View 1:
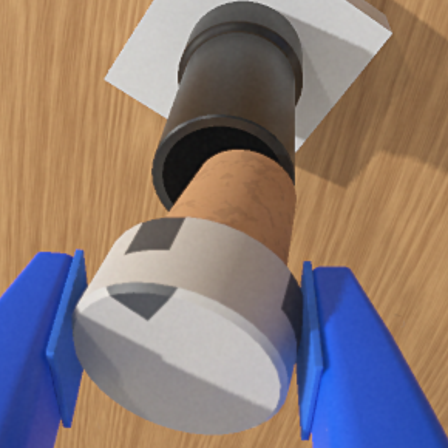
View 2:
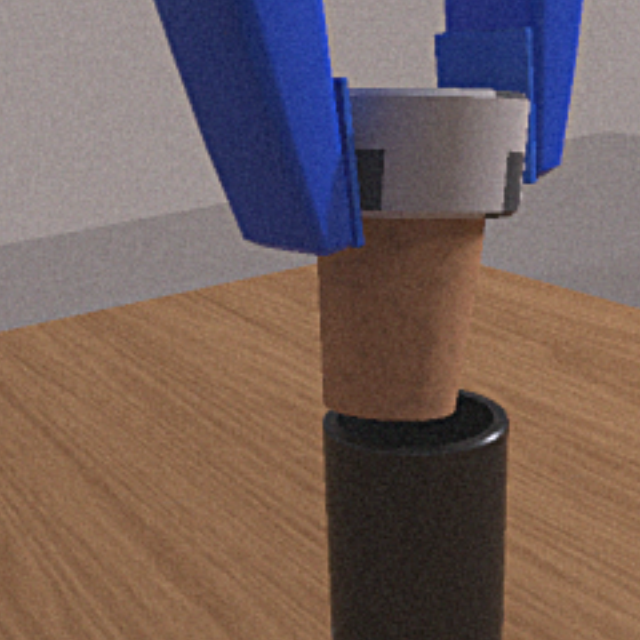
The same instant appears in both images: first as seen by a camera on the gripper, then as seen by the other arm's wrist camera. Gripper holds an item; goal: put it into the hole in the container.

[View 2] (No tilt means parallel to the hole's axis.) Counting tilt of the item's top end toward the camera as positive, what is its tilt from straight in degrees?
-9°

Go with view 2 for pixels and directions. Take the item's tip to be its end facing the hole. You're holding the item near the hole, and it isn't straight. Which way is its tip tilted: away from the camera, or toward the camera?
toward

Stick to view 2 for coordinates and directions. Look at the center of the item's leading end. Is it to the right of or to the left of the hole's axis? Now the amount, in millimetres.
4.0 mm left

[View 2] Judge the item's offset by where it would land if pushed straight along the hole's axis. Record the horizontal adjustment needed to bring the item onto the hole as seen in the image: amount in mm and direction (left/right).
4.0 mm right

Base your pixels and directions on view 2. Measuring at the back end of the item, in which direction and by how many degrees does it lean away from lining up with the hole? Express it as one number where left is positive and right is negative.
-5°

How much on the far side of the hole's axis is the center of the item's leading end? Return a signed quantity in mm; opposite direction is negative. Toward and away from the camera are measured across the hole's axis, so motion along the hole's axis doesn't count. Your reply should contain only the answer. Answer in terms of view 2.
-3.0
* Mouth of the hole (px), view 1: [222, 180]
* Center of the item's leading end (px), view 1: [245, 193]
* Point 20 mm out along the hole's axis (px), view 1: [212, 239]
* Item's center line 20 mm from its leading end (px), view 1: [219, 258]
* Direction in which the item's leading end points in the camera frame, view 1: [0.21, -0.44, 0.87]
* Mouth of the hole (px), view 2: [414, 416]
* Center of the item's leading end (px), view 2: [388, 405]
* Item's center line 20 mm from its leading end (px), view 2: [396, 276]
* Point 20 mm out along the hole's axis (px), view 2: [413, 294]
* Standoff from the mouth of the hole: 3.2 mm
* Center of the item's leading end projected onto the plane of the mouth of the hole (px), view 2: [388, 424]
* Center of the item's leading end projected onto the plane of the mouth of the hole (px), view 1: [246, 184]
